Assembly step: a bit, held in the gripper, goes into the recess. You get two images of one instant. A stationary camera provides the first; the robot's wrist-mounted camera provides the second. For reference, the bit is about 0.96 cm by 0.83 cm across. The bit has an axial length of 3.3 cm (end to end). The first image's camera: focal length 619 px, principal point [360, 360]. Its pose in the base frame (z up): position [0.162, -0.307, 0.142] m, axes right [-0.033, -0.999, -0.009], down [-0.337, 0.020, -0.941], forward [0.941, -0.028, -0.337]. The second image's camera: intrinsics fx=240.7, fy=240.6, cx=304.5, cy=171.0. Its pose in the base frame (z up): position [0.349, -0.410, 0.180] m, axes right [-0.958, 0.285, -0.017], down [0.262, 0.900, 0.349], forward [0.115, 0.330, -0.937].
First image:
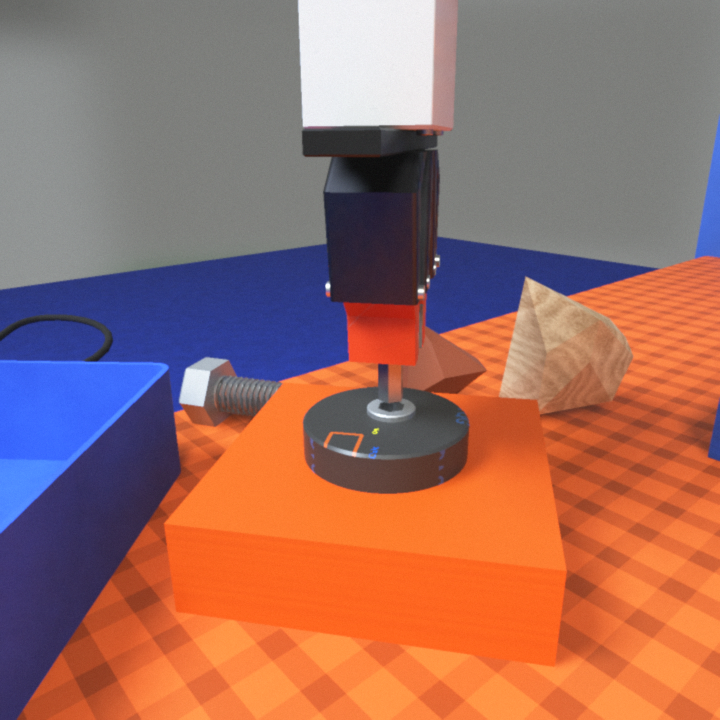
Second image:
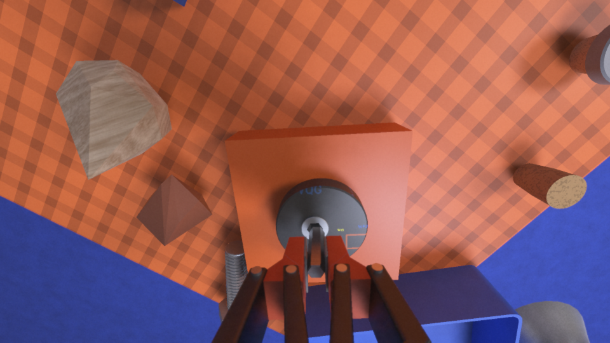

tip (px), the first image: [390, 399]
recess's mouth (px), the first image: [391, 406]
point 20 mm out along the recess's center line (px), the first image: [391, 354]
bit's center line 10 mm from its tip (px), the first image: [390, 373]
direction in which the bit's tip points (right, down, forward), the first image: [0.03, 0.96, 0.29]
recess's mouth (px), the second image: [314, 229]
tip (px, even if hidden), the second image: [316, 232]
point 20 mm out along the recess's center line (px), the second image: [315, 249]
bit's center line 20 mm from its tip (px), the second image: [316, 254]
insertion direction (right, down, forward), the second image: [0.02, -0.35, 0.94]
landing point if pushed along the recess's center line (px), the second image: [316, 229]
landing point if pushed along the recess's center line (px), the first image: [390, 407]
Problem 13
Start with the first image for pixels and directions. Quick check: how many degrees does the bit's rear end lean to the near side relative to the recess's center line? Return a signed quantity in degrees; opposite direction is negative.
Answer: -3
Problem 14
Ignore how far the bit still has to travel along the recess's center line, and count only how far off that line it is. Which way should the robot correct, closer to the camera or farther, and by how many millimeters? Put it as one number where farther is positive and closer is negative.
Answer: +1 mm
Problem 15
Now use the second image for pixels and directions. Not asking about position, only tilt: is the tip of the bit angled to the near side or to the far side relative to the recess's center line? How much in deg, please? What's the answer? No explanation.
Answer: 1° to the near side
